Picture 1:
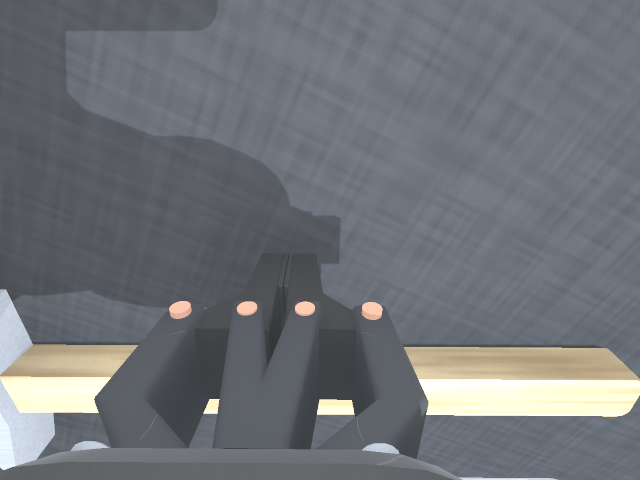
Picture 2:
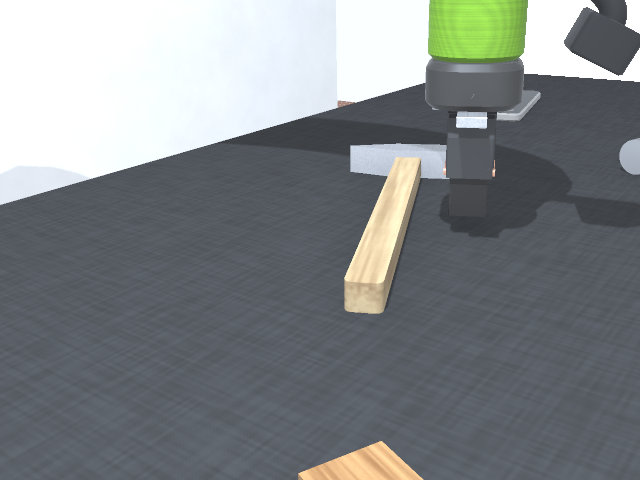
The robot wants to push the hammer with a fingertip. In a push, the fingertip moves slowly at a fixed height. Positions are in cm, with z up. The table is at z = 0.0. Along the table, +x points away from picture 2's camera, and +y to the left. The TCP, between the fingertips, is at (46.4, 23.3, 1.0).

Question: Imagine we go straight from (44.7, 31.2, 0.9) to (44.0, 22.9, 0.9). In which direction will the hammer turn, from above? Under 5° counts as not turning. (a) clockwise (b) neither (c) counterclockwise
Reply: c
